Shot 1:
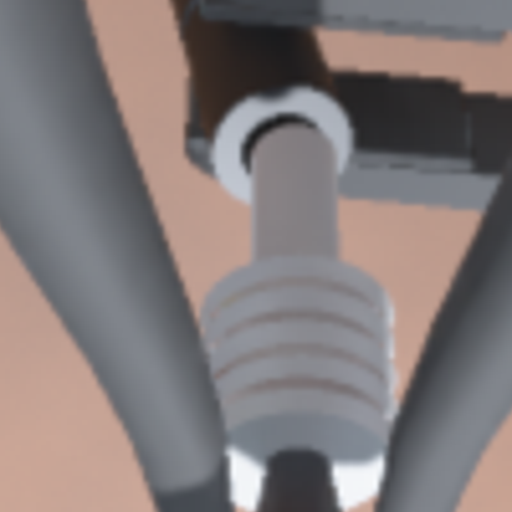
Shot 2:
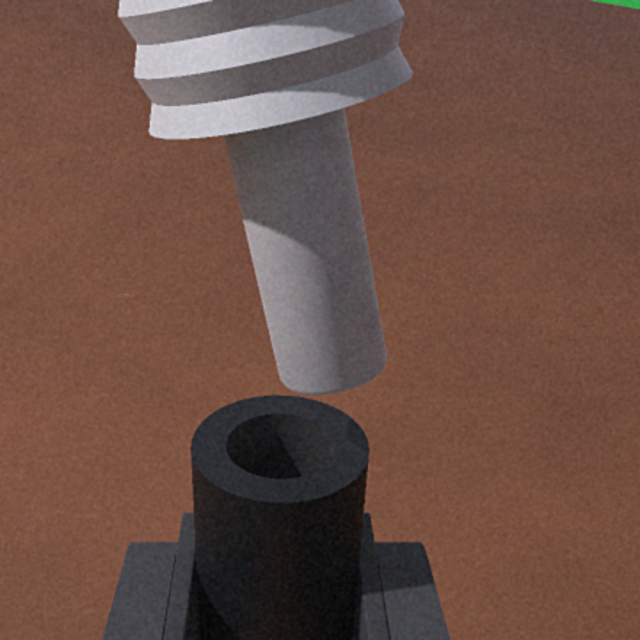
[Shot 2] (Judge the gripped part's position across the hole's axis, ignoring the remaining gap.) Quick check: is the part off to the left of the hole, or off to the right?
It's off to the right.
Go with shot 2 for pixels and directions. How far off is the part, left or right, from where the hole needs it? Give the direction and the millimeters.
3.6 mm right
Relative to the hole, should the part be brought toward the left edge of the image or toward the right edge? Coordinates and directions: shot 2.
It should be brought toward the left edge.
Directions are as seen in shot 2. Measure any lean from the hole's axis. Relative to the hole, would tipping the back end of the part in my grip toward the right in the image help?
Yes
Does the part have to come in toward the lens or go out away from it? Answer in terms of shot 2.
in
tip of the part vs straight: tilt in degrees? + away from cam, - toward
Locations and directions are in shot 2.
-8°
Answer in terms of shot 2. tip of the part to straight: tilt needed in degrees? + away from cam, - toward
+8°
